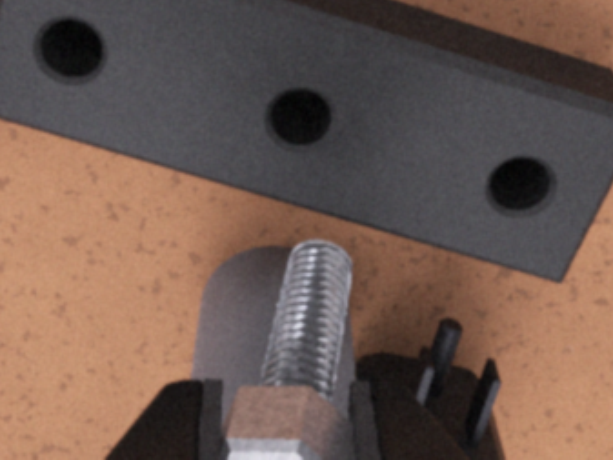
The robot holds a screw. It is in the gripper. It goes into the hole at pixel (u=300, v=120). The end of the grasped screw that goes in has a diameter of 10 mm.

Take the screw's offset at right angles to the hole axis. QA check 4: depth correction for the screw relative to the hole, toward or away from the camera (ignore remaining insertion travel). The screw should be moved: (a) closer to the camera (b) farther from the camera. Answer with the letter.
a
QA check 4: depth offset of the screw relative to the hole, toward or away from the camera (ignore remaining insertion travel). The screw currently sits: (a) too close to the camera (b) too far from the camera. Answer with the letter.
b
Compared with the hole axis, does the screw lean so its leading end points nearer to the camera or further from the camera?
Nearer
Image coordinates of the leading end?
(321, 261)
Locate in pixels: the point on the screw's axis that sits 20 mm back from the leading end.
(300, 368)
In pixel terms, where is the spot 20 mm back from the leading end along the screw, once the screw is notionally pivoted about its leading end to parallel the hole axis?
(325, 349)
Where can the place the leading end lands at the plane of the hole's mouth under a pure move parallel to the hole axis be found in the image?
(318, 195)
